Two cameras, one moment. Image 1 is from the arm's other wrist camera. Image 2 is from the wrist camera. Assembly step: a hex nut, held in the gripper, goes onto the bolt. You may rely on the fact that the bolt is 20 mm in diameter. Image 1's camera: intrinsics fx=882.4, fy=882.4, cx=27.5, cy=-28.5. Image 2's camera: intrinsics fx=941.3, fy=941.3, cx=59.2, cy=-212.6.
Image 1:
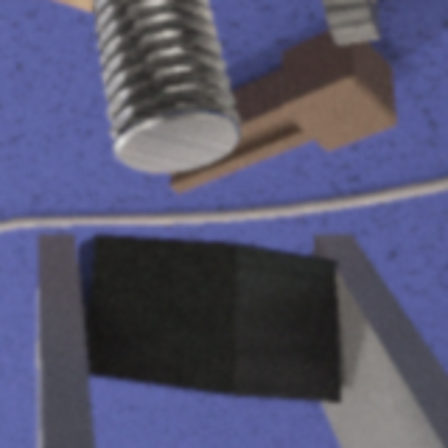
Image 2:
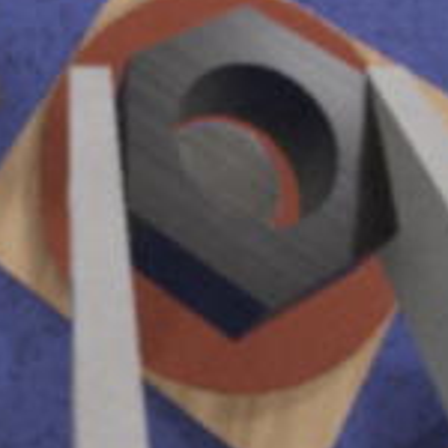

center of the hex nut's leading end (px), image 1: (199, 250)
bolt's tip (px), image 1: (178, 146)
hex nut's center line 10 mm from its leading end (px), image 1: (197, 327)
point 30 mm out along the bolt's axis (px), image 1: (219, 354)
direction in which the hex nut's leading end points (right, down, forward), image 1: [0.10, -0.93, 0.36]
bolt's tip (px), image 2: (215, 187)
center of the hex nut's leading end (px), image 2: (225, 188)
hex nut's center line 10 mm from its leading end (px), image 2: (243, 161)
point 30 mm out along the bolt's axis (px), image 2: (233, 175)
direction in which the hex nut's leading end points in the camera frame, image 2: [-0.10, 0.67, 0.74]
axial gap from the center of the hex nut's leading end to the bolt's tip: 16.4 mm
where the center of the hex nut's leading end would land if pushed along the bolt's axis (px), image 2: (216, 194)
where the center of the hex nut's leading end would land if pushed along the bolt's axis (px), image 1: (178, 144)
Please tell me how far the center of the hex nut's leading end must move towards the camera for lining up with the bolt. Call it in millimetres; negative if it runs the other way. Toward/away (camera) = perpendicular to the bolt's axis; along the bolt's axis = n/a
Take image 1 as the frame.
-0.9
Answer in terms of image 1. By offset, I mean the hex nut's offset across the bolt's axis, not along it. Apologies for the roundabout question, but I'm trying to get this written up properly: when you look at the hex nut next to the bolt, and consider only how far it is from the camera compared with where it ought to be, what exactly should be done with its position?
Move it farther from the camera
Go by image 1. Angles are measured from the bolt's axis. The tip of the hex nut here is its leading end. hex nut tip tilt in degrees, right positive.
13
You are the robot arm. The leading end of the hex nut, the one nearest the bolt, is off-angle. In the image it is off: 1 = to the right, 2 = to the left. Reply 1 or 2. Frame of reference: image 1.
1
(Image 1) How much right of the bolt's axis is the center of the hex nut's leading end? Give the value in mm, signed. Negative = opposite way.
0.2
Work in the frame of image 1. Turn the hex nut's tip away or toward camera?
away
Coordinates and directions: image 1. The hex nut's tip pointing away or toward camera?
toward
